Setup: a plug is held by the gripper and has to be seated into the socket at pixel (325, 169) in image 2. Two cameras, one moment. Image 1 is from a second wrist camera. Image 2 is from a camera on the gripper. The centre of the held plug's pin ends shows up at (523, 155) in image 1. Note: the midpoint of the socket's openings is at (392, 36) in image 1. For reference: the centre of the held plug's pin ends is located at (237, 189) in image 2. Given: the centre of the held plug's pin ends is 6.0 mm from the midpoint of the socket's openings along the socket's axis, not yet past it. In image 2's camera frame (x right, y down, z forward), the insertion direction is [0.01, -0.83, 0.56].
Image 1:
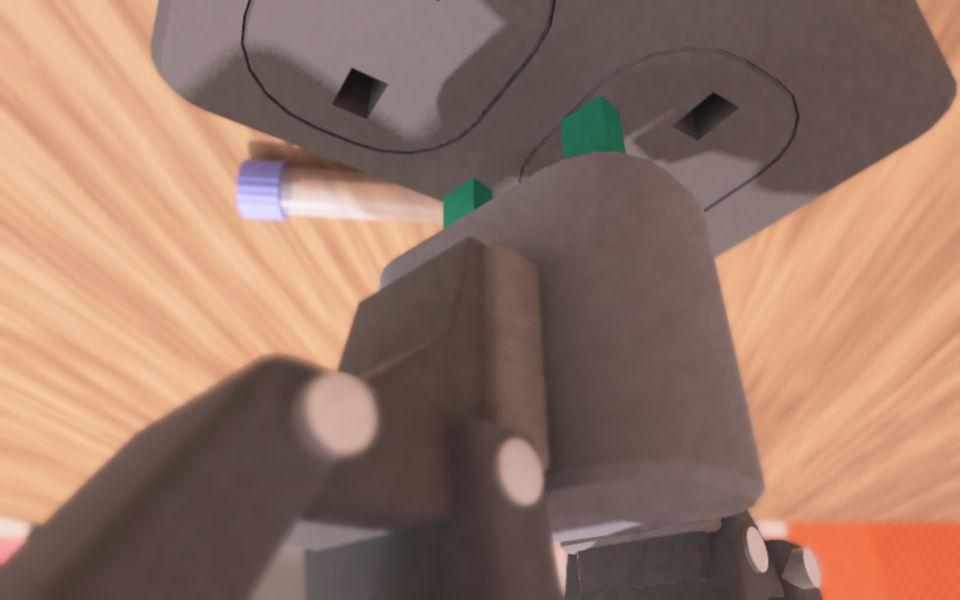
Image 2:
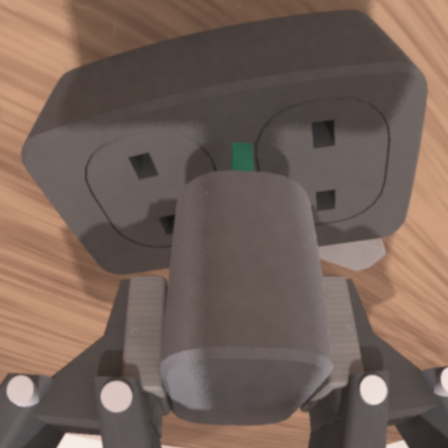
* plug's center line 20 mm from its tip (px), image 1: (531, 279)
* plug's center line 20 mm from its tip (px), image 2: (238, 259)
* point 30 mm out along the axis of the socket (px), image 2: (353, 270)
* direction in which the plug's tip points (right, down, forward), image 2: [0.05, -0.83, 0.55]
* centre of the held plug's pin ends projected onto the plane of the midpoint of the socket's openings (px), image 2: (235, 172)
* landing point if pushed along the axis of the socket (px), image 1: (523, 123)

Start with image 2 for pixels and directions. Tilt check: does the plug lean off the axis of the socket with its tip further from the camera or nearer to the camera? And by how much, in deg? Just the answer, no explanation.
0.0°

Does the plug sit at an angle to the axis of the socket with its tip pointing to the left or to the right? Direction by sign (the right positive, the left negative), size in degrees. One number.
2.3

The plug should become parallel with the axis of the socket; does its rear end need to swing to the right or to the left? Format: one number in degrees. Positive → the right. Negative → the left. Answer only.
2.3

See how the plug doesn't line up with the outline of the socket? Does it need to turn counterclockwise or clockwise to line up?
counterclockwise

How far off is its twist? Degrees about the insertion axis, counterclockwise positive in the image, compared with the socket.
-14.8
